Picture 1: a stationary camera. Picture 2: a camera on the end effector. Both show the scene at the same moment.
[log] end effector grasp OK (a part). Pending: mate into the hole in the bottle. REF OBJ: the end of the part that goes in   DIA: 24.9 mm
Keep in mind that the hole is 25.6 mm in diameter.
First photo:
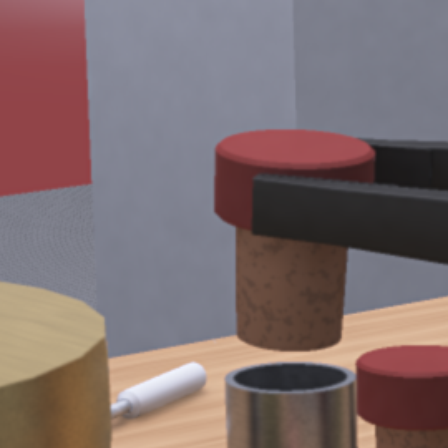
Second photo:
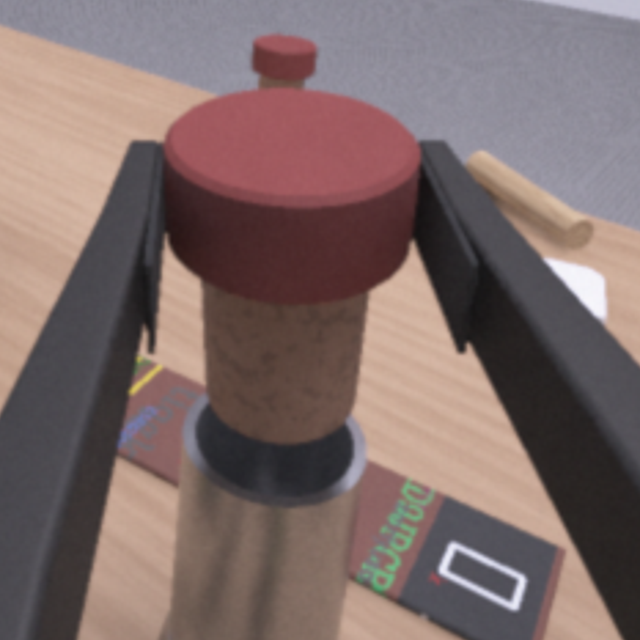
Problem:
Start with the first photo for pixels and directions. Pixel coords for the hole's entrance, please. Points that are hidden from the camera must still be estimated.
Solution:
[290, 377]

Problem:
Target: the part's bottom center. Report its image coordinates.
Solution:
[288, 335]

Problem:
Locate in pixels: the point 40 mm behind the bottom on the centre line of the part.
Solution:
[294, 161]

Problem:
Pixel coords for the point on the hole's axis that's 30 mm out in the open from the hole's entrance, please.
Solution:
[286, 245]

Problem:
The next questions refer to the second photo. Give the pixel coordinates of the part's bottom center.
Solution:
[280, 385]

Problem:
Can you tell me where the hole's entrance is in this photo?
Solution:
[274, 435]

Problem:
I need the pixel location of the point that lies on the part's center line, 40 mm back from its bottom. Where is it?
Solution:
[289, 158]

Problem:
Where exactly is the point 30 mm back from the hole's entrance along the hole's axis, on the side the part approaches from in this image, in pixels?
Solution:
[293, 270]

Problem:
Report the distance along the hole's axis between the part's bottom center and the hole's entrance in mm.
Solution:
9.6 mm

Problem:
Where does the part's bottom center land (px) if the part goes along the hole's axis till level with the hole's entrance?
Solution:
[274, 435]

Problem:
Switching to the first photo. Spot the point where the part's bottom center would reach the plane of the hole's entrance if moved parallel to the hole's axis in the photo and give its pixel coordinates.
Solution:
[290, 376]

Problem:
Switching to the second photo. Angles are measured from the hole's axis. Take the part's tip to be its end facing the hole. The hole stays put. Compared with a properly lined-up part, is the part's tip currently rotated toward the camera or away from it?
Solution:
The tip is rotated 5° away from the camera.

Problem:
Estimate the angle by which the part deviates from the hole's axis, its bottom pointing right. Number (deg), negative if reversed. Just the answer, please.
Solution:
3

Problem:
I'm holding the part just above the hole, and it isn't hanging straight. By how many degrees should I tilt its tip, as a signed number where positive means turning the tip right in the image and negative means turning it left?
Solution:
-3°

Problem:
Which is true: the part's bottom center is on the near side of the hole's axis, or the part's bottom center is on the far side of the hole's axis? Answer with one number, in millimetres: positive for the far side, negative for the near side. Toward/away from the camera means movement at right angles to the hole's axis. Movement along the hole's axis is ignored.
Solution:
0.0

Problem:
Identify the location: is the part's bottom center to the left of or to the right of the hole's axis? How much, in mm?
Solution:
0.0 mm

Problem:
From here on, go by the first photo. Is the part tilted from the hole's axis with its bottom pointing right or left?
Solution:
left

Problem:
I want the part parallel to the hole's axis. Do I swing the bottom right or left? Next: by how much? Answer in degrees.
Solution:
right, 3 degrees
